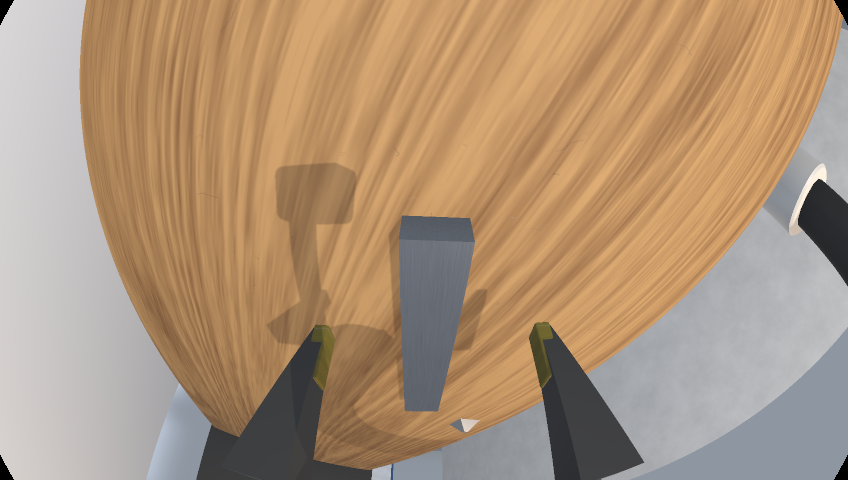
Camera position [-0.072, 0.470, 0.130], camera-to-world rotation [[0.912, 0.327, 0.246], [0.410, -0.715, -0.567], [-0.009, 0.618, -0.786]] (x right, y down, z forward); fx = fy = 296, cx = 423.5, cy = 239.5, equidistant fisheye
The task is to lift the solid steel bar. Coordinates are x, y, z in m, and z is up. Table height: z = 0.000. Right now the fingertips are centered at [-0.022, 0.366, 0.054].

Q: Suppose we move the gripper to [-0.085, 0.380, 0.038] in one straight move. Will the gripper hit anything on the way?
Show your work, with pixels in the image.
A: Path of the gripper's tip: [432, 335] to [312, 246]
Height above the table: 0.054 m to 0.038 m
Nothing is in the way.
Answer: No

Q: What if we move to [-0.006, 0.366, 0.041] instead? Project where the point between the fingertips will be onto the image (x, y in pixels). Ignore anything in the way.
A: [460, 320]

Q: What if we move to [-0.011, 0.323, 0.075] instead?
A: [416, 408]

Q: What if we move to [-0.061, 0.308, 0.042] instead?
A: [331, 348]
